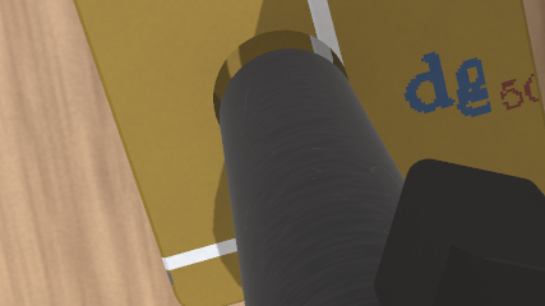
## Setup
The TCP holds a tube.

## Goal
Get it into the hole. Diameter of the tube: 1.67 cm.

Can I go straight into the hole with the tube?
Yes. It's lined up and straight, so guide it straight in.
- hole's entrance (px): [281, 97]
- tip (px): [287, 115]
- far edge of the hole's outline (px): [302, 158]
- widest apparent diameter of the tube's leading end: 138 px
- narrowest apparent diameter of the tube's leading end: 129 px
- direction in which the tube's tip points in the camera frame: [-0.02, -0.36, 0.93]
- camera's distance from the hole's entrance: 14.1 cm
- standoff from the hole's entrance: 7.8 mm
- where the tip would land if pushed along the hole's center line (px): [281, 97]
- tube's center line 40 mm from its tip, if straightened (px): [333, 251]
